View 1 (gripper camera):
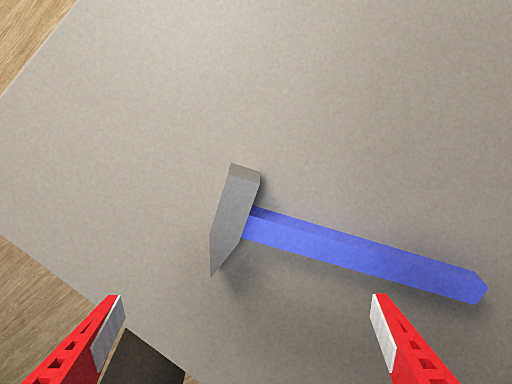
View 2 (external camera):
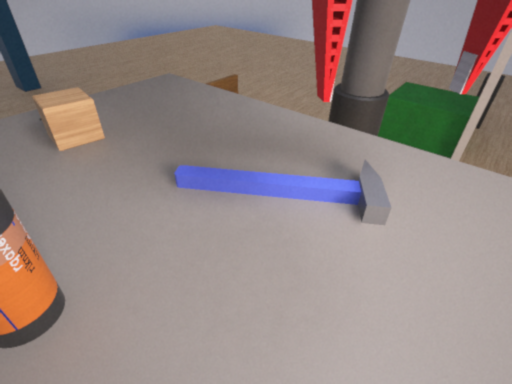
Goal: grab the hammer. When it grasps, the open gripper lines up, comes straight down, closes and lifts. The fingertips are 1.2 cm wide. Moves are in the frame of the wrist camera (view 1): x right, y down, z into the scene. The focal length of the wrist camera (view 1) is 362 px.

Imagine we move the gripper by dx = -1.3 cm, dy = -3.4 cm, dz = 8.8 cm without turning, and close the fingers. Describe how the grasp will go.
It's held firmly, and lifts cleanly.

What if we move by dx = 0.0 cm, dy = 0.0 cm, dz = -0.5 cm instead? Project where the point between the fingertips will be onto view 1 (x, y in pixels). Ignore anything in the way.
(245, 309)

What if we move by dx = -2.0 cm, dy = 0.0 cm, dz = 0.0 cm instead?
(197, 305)
